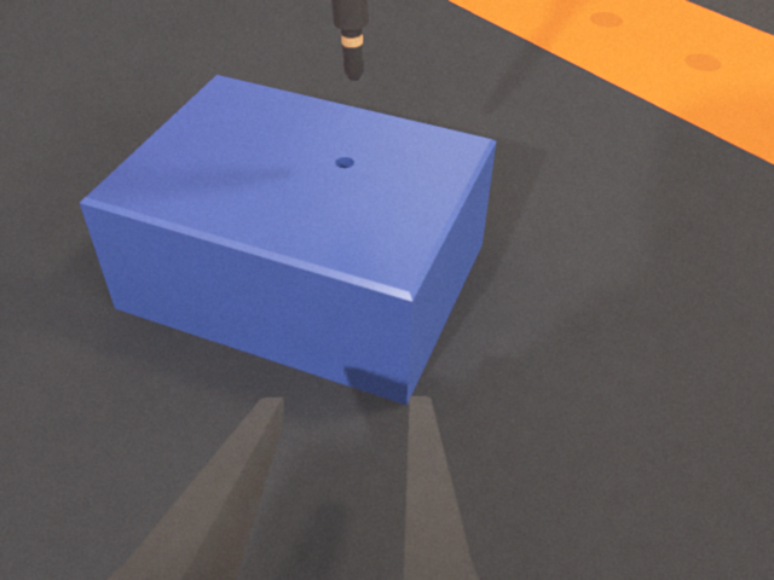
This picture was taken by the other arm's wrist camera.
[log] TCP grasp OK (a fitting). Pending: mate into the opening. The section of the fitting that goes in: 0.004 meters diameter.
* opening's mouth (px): (344, 162)
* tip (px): (354, 77)
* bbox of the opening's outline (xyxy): [335, 156, 354, 168]
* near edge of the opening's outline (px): (344, 168)
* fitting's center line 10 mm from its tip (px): (351, 31)
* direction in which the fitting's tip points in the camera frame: [0.02, 0.68, 0.73]
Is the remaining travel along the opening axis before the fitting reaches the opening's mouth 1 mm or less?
no
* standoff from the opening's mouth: 21.7 mm
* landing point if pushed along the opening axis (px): (355, 167)
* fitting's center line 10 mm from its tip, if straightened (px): (353, 30)
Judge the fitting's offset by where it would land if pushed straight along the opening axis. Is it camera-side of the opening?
Yes.
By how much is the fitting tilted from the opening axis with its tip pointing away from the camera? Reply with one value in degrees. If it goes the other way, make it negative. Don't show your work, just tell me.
1
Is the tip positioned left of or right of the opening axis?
right
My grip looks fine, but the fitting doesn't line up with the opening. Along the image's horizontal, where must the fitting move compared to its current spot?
To the left of it.
